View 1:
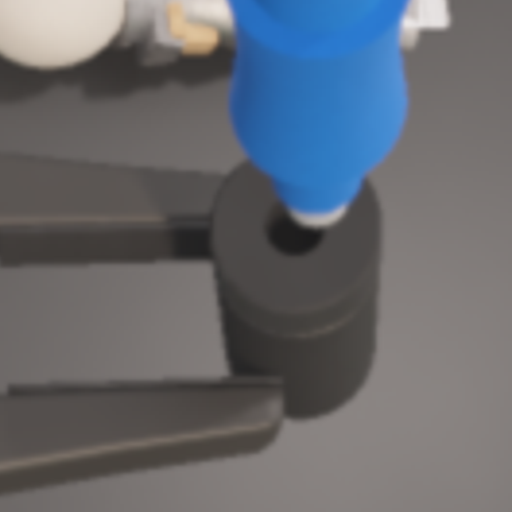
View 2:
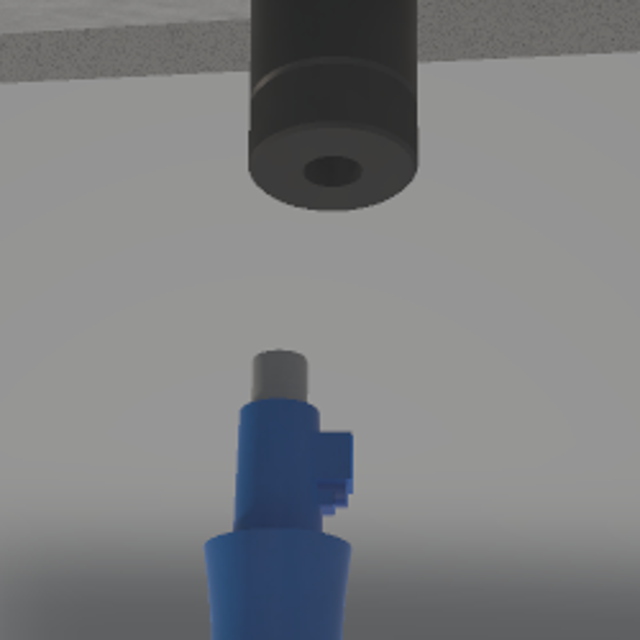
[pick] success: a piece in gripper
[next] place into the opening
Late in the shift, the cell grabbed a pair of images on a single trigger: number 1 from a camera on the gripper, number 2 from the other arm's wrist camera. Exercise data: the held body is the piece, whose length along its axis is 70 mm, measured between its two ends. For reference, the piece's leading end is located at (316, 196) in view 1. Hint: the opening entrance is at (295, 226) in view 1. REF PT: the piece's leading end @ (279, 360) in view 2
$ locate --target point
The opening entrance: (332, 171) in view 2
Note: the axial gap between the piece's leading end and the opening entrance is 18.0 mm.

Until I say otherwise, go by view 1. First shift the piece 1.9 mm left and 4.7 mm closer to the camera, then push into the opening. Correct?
Not yet. That move goes the wrong way. Shift the piece 1.9 mm left and 4.7 mm farther from the camera. Then push it straight in.
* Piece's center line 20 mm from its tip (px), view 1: (317, 87)
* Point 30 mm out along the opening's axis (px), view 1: (289, 76)
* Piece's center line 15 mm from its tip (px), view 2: (278, 518)
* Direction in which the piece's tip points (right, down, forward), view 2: [0.01, -0.98, 0.21]
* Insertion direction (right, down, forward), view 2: [0.01, -0.98, 0.22]
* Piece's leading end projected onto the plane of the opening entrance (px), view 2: (282, 181)
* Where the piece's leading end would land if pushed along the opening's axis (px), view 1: (317, 275)

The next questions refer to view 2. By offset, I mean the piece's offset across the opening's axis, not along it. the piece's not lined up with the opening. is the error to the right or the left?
to the left

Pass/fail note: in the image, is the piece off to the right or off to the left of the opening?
Off to the left
